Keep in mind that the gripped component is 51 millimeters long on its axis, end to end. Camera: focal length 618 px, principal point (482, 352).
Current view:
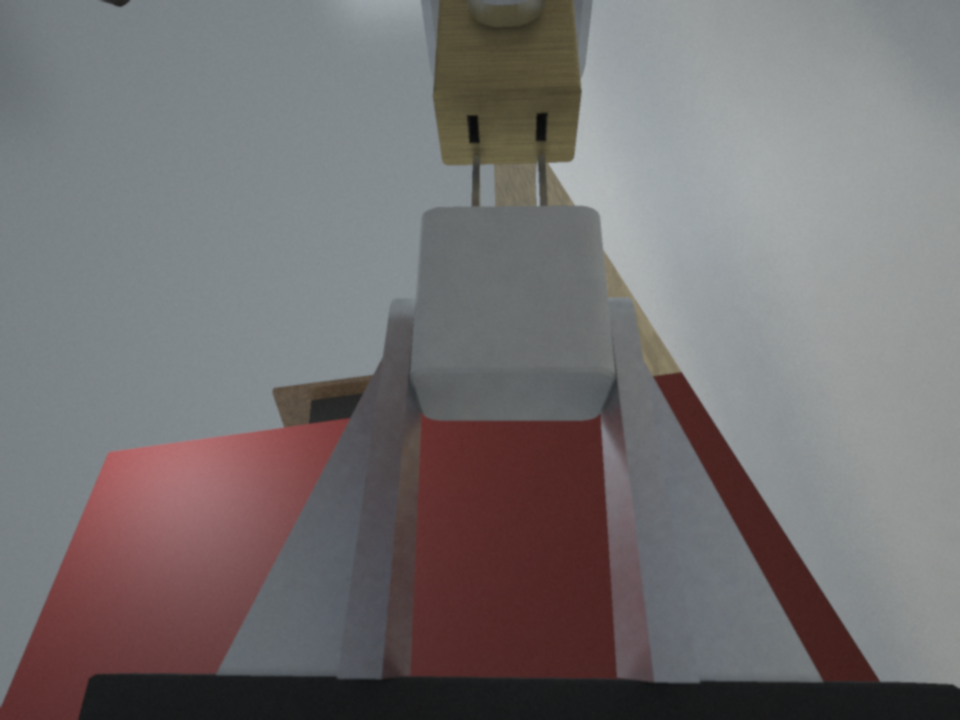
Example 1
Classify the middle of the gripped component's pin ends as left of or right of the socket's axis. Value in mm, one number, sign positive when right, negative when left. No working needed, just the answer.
0
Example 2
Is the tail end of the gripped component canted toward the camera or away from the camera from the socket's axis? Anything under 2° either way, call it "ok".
ok
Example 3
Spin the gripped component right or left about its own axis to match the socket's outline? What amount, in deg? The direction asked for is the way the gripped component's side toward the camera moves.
1° left
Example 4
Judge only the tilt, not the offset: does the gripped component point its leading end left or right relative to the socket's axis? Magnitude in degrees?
0°
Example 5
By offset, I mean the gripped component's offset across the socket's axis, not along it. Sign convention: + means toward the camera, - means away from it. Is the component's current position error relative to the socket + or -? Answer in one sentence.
The error is -.
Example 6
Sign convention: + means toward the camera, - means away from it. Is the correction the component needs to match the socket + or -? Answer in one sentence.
The correction is +.
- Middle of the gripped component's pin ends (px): (508, 165)
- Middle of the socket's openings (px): (507, 128)
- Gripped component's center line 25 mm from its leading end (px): (509, 268)
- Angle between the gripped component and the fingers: 0°
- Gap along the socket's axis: 0 mm
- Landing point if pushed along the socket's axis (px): (508, 164)
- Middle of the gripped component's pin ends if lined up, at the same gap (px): (507, 129)
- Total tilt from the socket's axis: 0°
